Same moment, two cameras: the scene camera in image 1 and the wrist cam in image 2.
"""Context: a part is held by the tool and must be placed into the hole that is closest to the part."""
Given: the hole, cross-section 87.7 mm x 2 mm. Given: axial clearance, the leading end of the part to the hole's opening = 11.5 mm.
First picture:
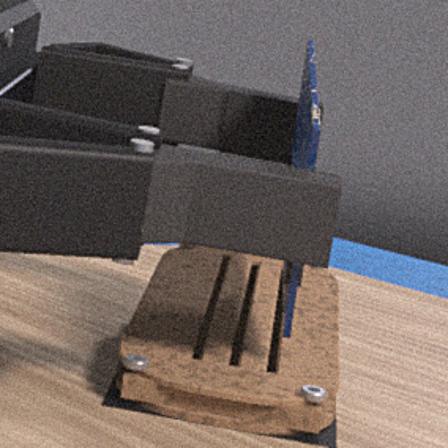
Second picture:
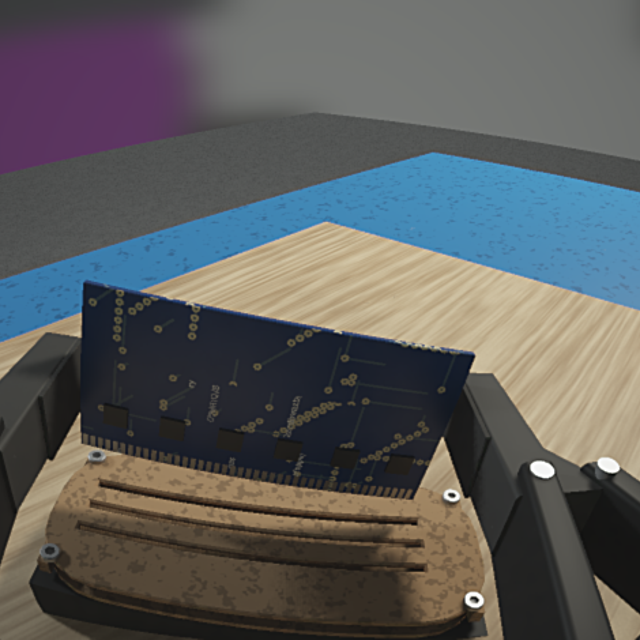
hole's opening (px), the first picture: (279, 311)
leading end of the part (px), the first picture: (286, 262)
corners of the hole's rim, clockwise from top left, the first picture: (281, 265), (288, 266), (275, 369), (266, 368)
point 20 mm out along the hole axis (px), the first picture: (289, 231)
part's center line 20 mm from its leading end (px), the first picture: (297, 185)
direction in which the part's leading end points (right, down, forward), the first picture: [-0.10, 0.97, 0.20]
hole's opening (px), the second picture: (256, 509)
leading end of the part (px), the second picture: (248, 477)
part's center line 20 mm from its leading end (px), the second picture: (261, 419)
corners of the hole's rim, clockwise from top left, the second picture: (105, 481), (412, 518), (412, 523), (102, 486)
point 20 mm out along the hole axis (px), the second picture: (260, 456)
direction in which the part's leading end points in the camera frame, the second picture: [-0.20, 0.92, 0.33]
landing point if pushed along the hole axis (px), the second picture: (246, 506)
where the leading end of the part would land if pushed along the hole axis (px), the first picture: (280, 308)
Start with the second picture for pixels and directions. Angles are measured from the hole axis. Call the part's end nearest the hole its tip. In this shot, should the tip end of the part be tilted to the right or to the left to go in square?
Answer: It should be tilted to the right.
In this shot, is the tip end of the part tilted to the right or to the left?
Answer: It's tilted to the left.
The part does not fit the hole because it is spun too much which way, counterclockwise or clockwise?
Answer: counterclockwise
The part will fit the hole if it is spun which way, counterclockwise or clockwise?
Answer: clockwise
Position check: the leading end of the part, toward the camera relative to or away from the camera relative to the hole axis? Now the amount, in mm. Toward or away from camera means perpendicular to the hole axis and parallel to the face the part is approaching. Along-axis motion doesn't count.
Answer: away, 0.5 mm
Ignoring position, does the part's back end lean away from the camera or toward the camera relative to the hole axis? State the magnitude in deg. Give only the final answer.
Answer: away, 0.6°
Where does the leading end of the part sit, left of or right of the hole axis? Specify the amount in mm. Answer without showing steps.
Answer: left, 2.5 mm
